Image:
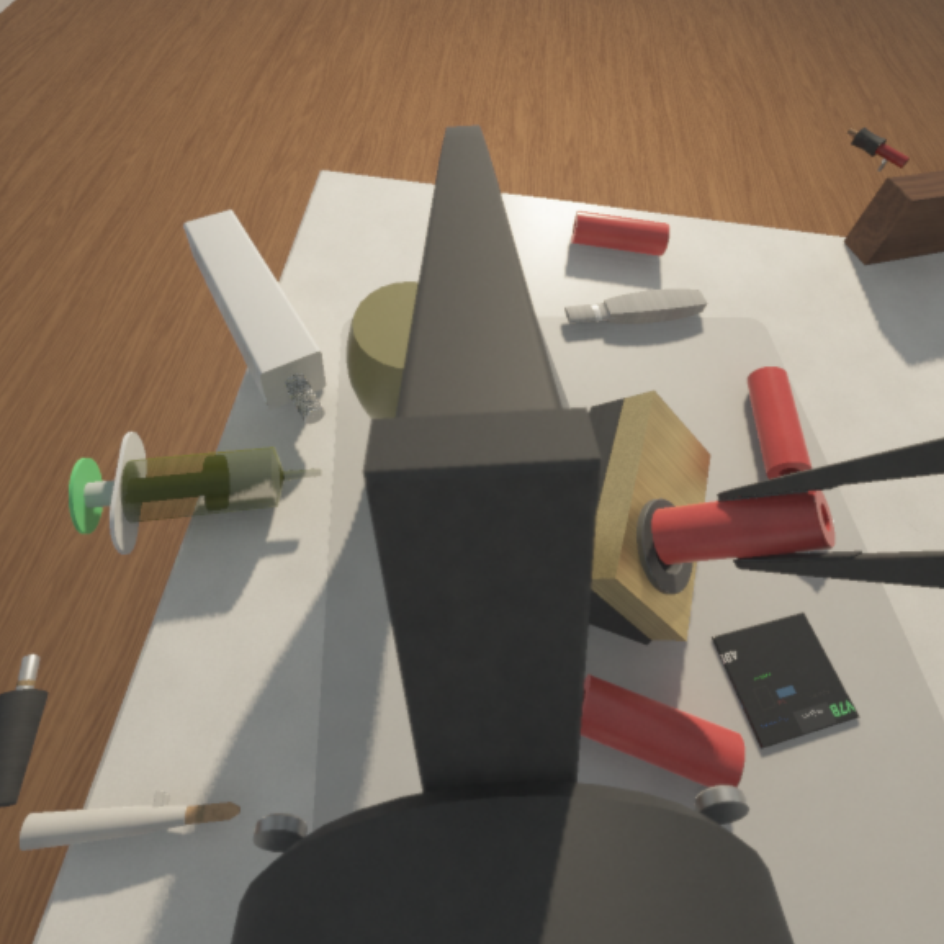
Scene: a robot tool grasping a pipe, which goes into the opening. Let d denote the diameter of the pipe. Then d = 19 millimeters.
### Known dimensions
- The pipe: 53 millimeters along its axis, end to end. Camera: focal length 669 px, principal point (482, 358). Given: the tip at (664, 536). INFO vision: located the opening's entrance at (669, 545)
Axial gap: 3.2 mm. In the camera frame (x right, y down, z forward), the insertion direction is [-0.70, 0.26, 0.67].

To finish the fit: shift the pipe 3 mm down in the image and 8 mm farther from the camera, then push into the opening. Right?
No. Tilt the pipe's back end 7° closer to the camera, pivoting on its tip. Then make that move, and guide it straight in.
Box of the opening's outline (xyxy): [654, 518, 683, 573]
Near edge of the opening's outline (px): (654, 546)
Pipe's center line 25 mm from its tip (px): (734, 528)
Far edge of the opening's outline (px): (682, 543)
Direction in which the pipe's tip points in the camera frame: [-0.78, 0.26, 0.57]
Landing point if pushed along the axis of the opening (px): (656, 537)
